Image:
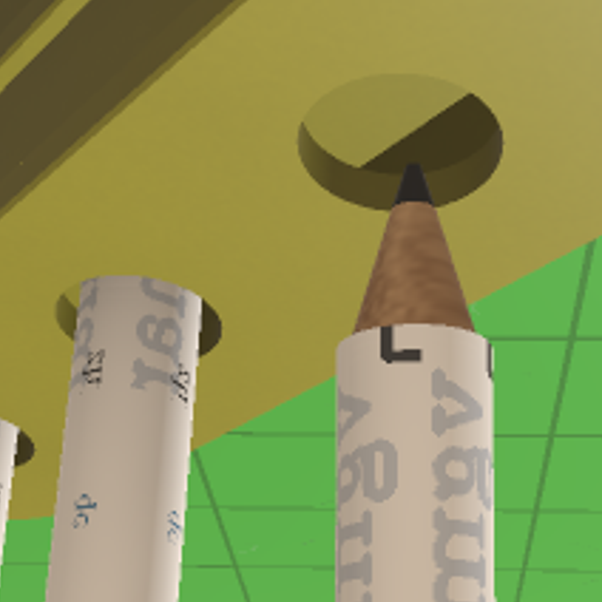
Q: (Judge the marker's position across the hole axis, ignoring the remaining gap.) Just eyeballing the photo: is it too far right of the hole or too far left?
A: It's too far right.

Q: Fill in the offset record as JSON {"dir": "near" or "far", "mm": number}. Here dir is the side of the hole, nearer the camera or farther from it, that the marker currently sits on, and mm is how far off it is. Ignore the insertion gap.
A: {"dir": "near", "mm": 1.0}

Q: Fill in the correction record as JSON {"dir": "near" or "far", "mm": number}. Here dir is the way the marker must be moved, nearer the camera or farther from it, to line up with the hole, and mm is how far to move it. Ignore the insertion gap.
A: {"dir": "far", "mm": 1.0}

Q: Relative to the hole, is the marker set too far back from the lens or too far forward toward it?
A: Too far forward toward the lens, 1.0 mm.

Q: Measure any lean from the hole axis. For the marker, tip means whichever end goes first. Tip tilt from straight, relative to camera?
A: 12° toward the camera.

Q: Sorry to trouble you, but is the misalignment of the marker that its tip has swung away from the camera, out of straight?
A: No
